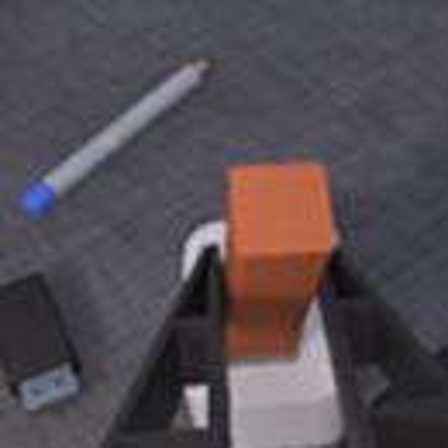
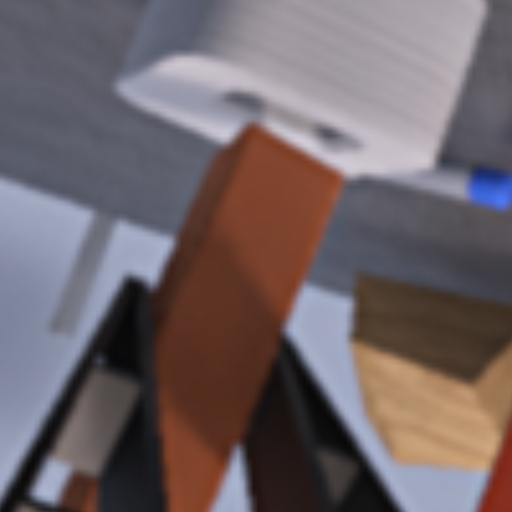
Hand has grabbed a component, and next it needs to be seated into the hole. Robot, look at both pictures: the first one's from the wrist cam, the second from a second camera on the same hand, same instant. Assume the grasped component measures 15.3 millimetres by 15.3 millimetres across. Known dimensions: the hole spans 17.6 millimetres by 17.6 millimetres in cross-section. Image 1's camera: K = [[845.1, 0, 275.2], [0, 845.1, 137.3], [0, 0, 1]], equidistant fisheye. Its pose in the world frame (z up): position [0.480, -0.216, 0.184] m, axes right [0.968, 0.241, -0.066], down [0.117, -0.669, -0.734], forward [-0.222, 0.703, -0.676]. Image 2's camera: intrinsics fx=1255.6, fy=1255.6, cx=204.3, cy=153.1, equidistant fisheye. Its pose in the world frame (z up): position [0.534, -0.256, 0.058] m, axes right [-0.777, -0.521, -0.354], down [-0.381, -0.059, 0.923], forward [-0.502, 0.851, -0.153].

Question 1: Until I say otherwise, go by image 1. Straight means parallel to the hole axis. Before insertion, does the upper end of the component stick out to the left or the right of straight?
right
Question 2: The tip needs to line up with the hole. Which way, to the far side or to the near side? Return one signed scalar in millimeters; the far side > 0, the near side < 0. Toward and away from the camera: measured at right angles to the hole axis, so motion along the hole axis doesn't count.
3.5
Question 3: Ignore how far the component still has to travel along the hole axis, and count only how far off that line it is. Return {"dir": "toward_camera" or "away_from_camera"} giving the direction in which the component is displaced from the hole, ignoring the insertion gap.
{"dir": "toward_camera"}
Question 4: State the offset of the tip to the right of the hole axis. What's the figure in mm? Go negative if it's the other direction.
-0.5
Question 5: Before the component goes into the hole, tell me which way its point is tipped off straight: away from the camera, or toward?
Away
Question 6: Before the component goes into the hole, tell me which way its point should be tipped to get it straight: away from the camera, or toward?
Toward
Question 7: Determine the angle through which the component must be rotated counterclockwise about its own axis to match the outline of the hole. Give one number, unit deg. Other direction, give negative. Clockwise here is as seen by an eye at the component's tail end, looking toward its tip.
-3
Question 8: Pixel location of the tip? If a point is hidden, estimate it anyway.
[257, 323]
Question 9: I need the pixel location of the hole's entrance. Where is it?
[259, 327]
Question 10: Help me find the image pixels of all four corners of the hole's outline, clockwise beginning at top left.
[221, 299], [296, 294], [300, 356], [221, 361]
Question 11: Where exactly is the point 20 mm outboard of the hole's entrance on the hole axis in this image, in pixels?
[252, 273]
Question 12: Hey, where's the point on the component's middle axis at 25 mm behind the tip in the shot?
[265, 285]
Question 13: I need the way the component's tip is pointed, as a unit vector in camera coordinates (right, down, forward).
[-0.08, 0.50, 0.86]
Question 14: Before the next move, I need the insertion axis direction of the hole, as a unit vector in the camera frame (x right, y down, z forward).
[0.07, 0.73, 0.68]
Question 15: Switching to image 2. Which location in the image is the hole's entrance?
[284, 123]
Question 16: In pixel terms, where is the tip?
[277, 167]
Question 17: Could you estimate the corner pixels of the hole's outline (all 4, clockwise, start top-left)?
[210, 104], [248, 92], [362, 144], [315, 151]
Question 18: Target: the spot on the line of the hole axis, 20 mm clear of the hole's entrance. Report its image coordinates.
[234, 257]
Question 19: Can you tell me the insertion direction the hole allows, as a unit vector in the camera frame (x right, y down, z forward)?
[0.35, -0.92, 0.15]
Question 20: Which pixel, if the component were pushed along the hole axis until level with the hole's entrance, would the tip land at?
[293, 122]
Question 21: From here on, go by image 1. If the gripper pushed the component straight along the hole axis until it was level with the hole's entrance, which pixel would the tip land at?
[259, 340]
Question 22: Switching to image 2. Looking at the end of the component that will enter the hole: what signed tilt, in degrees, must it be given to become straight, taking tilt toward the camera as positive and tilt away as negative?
19°
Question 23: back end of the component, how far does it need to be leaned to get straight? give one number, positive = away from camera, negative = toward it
+19°
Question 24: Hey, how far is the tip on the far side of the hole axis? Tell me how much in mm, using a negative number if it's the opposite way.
-3.3
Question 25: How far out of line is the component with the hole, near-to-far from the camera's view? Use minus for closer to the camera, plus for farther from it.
-3.3 mm
